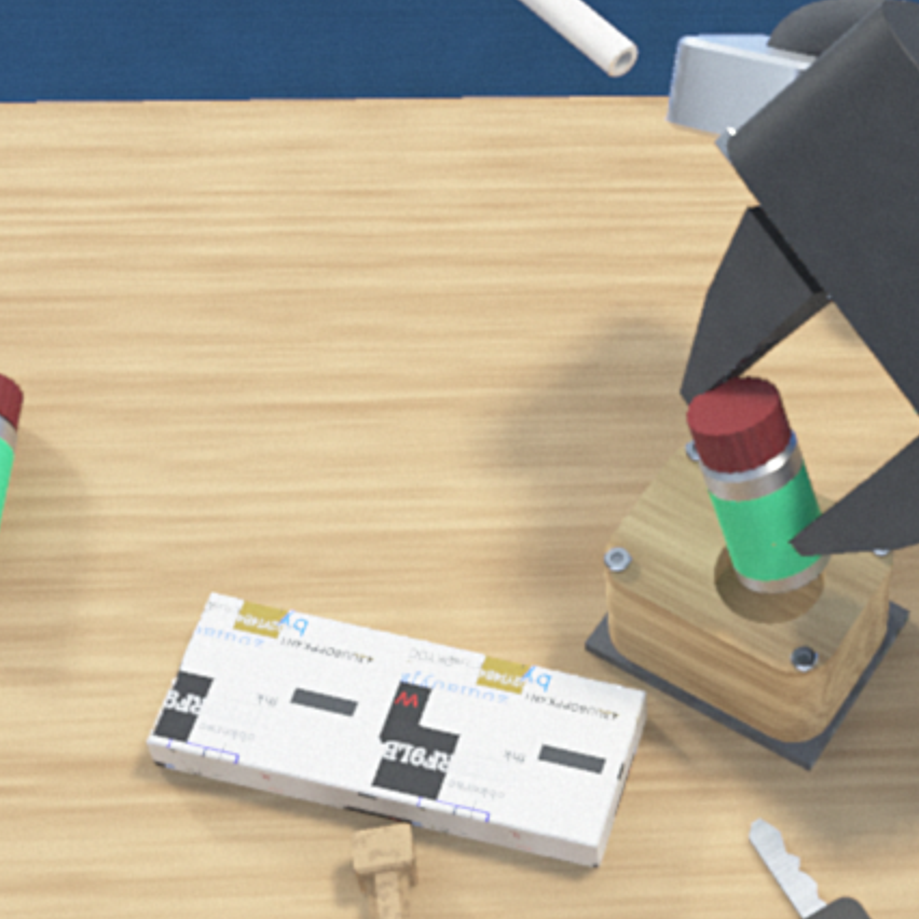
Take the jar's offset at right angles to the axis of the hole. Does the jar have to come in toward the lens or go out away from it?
out

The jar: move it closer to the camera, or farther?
Farther

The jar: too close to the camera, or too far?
Too close

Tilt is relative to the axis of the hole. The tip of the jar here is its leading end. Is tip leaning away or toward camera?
toward

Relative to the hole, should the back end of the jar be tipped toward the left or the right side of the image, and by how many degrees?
Toward the right side, 16 degrees

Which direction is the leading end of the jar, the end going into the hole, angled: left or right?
right

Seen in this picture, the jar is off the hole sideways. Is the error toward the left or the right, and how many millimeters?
Toward the right, 4 mm

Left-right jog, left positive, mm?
4 mm
